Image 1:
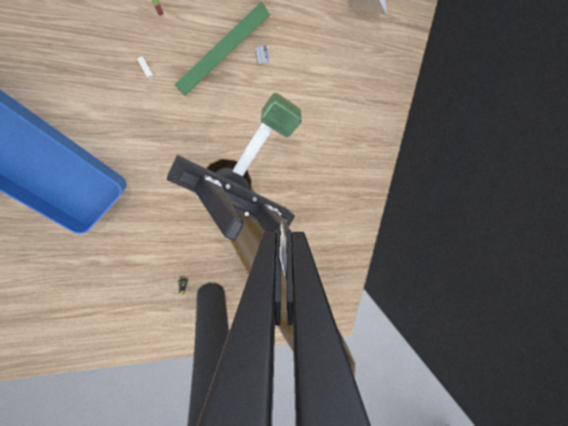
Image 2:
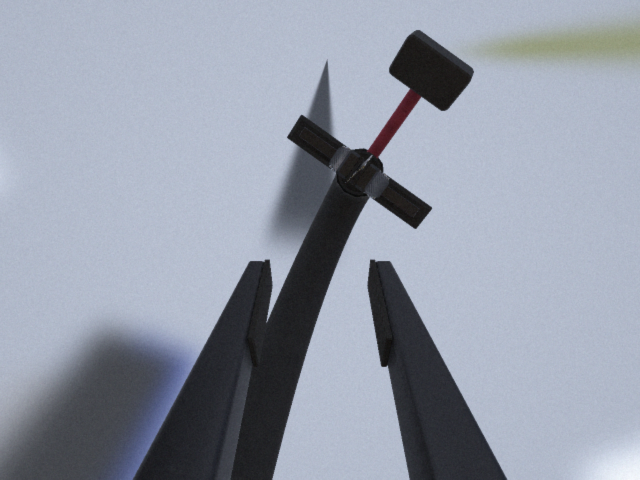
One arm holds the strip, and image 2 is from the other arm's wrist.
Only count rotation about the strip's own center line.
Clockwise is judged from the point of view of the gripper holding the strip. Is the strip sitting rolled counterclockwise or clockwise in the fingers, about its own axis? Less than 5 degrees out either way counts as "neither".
Counterclockwise

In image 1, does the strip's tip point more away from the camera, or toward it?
Away

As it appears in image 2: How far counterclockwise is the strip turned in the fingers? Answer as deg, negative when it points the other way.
-12
